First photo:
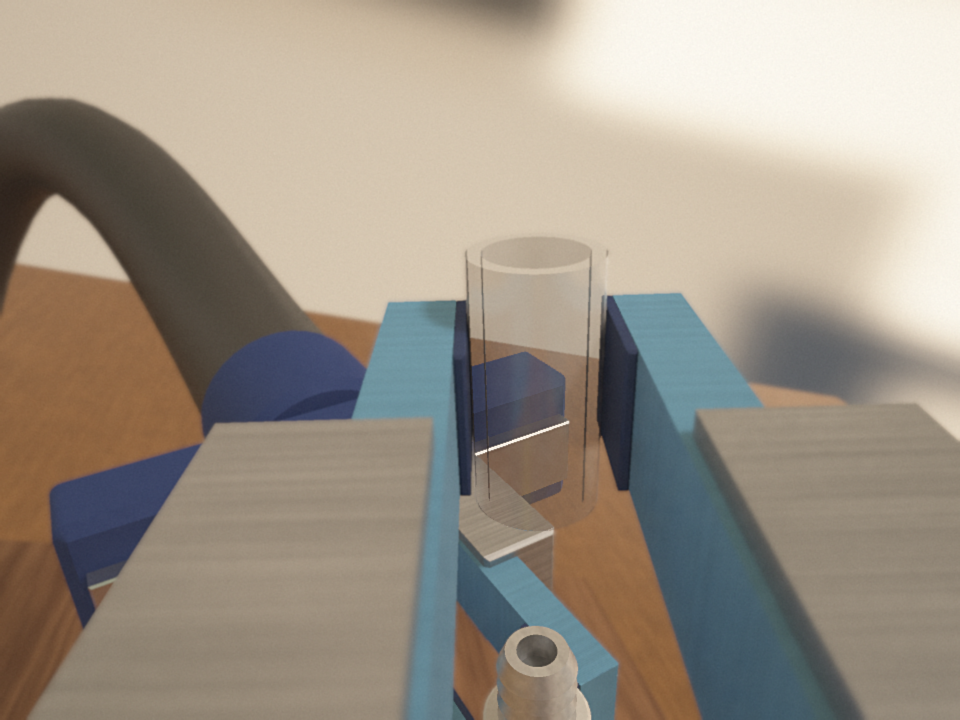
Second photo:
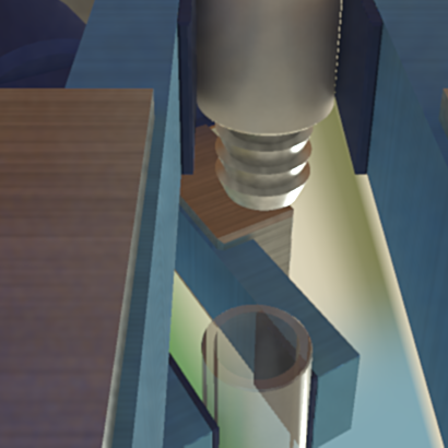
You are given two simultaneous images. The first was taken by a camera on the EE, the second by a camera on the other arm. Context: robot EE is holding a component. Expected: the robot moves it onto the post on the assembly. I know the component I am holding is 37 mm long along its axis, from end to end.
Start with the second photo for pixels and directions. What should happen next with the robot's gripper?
It's lined up and straight, so push it straight on.
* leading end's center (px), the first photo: [536, 493]
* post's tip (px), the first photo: [536, 650]
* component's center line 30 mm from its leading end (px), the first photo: [535, 303]
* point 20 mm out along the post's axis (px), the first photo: [536, 555]
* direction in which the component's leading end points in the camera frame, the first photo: [0.03, 0.91, 0.41]
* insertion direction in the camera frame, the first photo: [0.03, 0.91, 0.41]
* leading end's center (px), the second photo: [256, 344]
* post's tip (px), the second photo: [262, 187]
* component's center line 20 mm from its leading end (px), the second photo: [254, 427]
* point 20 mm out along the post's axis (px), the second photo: [258, 290]
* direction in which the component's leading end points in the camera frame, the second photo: [0.00, -0.89, -0.45]
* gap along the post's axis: 31.6 mm
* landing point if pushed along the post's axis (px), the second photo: [261, 187]
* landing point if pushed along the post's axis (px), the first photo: [536, 650]
